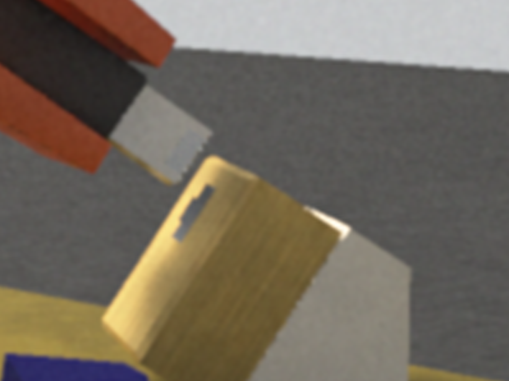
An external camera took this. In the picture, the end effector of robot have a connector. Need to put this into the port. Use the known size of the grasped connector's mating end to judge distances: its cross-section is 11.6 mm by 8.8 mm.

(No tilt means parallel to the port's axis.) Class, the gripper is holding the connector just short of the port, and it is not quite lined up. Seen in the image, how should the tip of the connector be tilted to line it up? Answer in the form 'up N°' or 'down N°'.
up 2.6°
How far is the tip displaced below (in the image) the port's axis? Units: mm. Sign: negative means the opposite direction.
-8
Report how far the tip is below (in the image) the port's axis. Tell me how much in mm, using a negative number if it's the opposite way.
-8
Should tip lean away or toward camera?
away
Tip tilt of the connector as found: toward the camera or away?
As found, the tip is tilted 9.0° toward the camera.
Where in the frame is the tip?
[191, 159]
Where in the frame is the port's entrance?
[193, 212]
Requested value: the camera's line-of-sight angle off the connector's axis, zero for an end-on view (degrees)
82.4
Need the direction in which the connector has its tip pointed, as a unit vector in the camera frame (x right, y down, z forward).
[0.81, 0.58, -0.03]
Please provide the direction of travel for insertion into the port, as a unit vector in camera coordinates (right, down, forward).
[0.84, 0.53, 0.12]
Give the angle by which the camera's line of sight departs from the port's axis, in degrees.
72.4
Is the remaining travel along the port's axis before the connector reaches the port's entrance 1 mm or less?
no
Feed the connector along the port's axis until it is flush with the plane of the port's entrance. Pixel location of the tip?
[220, 178]
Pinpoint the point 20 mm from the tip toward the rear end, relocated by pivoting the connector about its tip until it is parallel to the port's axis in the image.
[100, 101]
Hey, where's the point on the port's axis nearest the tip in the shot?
[164, 194]
